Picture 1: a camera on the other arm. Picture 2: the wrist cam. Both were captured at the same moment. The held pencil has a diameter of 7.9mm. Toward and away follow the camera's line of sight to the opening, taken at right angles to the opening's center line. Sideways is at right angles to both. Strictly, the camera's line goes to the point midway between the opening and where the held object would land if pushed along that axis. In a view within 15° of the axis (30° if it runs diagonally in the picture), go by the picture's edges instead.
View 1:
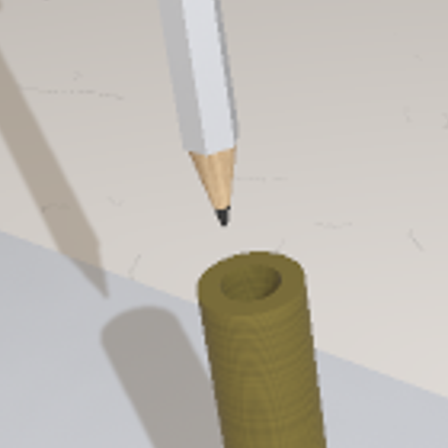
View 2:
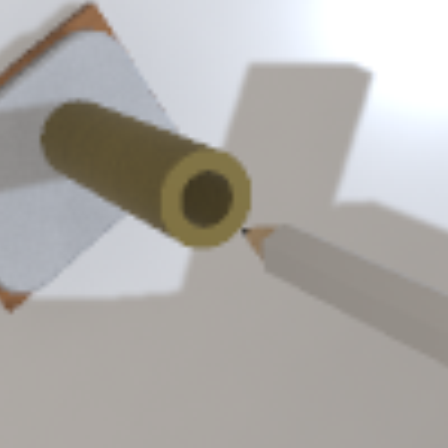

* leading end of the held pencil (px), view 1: (224, 225)
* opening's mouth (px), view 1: (250, 282)
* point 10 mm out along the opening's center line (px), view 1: (241, 221)
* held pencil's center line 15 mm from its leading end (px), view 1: (209, 127)
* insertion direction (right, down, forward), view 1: [0.11, 0.86, 0.50]
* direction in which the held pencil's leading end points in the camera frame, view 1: [0.11, 0.86, 0.50]
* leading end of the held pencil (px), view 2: (244, 230)
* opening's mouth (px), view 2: (206, 199)
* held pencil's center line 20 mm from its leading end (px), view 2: (309, 262)
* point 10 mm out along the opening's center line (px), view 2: (234, 212)
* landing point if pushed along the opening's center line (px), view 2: (213, 215)
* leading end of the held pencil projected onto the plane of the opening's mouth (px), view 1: (235, 291)
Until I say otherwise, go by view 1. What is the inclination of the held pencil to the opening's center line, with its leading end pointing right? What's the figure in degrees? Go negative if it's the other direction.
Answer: 0.0
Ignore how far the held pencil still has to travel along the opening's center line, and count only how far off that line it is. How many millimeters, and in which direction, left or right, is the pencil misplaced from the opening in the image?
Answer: 2 mm, left
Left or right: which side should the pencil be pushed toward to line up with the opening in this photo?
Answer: right
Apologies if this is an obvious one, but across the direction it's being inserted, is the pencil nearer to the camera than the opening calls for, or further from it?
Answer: nearer
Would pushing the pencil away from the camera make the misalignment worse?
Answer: No
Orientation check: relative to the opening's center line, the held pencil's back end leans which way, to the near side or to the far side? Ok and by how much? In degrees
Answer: 0.0°
